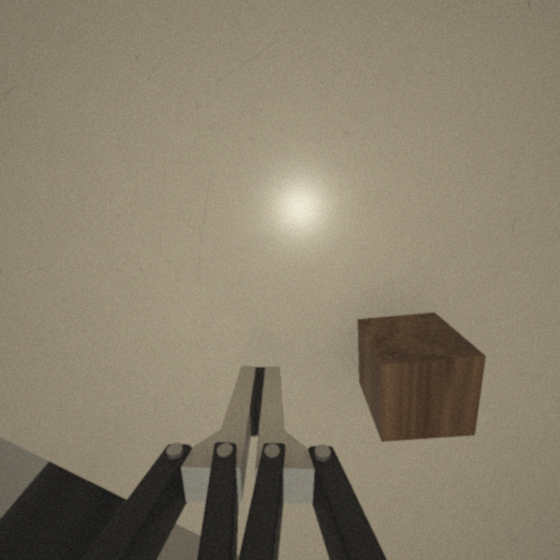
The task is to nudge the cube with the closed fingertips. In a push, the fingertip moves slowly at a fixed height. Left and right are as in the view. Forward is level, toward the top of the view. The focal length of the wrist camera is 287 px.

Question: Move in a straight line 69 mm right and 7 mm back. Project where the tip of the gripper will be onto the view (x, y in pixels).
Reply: (409, 393)

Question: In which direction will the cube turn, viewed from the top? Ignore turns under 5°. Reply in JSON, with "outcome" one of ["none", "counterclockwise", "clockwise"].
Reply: {"outcome": "counterclockwise"}

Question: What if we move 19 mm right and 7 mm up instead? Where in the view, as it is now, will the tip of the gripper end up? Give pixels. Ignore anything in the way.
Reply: (303, 389)

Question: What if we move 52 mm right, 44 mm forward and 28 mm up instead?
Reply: (414, 322)

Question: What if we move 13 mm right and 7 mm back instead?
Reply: (288, 392)
